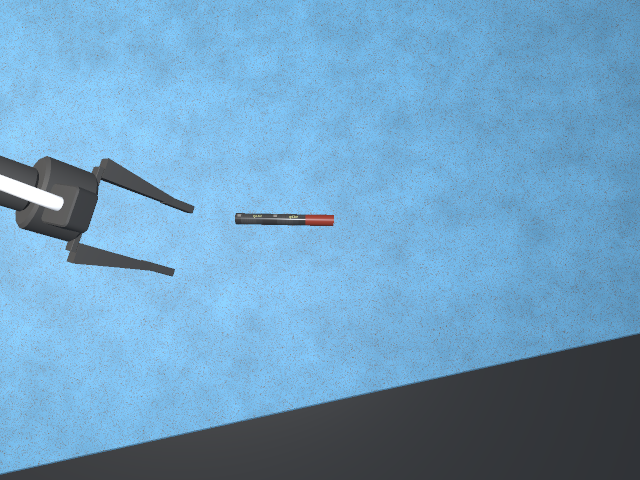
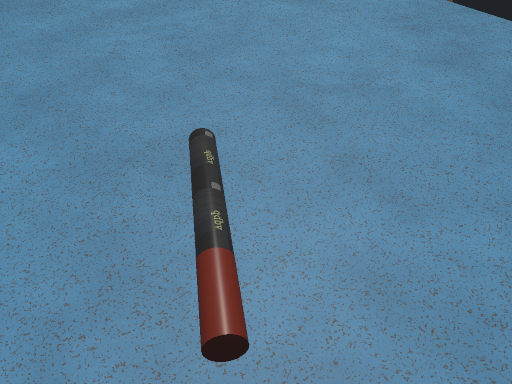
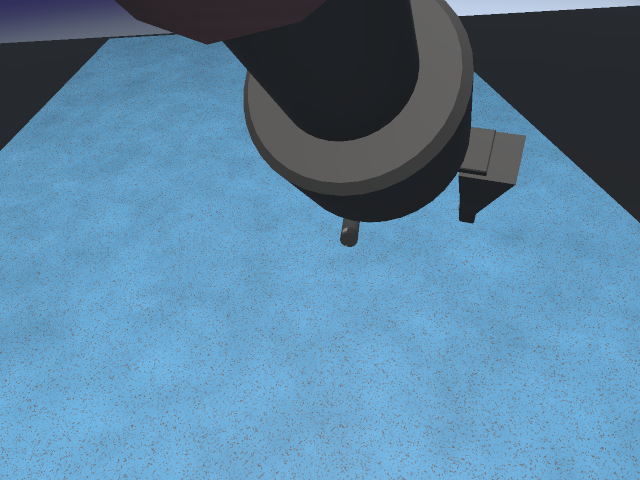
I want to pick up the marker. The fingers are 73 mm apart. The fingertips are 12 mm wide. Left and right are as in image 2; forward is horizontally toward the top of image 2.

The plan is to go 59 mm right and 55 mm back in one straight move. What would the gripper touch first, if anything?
Nothing
